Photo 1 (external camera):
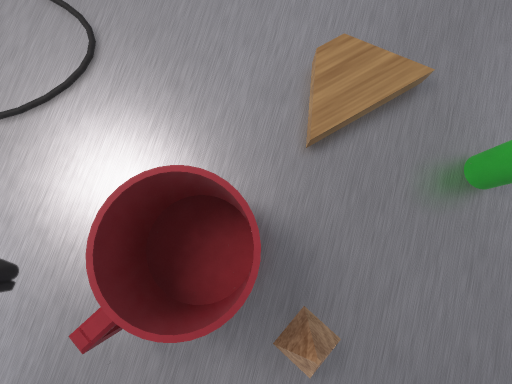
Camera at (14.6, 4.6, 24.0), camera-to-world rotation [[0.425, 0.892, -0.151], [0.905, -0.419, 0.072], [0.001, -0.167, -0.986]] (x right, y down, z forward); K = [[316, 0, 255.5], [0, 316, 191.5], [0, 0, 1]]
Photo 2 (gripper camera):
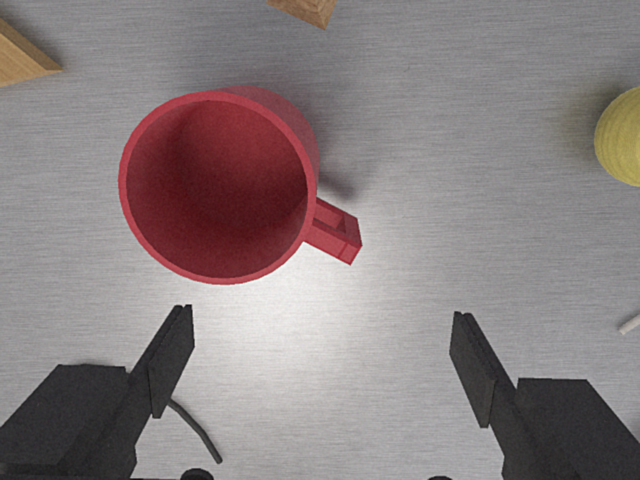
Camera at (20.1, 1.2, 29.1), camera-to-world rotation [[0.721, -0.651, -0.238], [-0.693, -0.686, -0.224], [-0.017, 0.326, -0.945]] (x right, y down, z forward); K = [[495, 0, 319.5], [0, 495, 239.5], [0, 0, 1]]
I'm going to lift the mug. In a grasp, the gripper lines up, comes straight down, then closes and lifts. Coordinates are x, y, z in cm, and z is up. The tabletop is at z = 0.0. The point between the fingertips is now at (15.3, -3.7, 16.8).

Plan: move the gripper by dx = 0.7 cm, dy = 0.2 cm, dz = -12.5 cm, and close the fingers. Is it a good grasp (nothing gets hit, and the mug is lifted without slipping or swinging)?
Yes

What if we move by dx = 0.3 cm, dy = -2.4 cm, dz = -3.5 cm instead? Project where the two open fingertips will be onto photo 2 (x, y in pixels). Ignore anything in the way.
(274, 316) and (476, 322)

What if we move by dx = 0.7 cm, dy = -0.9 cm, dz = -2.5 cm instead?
(248, 293) and (467, 299)

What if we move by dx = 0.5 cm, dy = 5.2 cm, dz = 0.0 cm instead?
(53, 181) and (335, 188)

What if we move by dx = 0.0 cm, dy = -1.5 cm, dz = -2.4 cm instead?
(247, 319) and (463, 325)
